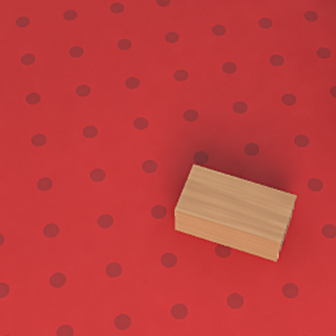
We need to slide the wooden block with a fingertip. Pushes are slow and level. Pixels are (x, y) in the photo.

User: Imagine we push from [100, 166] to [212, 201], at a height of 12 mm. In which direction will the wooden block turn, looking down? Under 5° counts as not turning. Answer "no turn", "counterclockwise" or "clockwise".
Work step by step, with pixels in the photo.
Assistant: In the photo, it goes mostly right.
The center of mass is at [234, 212].
The push's line passes through the center of mass.
Pushing right, through the center of mass, slides it with almost no turn.
Answer: no turn
